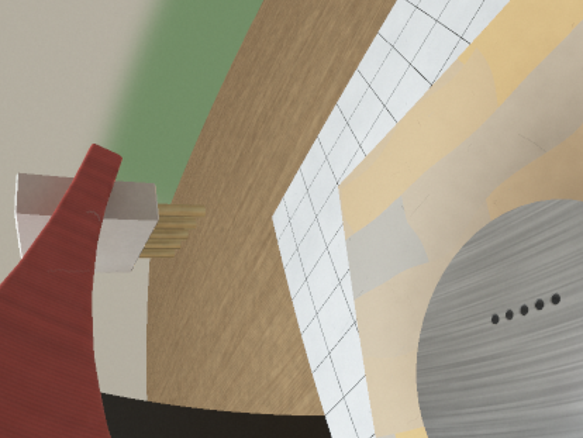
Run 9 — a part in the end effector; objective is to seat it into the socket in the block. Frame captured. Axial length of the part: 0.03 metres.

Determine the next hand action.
Swing the part's back end 15° up in the image and 6° farther from the camera, pivoting on its leading end. Twist it 4° clockwise, as seen from its back end. Move the part 4 mm down in the image and 7 mm closer to the camera. Then push it straight in.
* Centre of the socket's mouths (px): [523, 310]
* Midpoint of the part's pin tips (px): [186, 234]
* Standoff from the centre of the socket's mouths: 85 mm
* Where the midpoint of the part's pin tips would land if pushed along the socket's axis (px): [503, 293]
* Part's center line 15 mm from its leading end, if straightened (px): [106, 210]
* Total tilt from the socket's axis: 16°
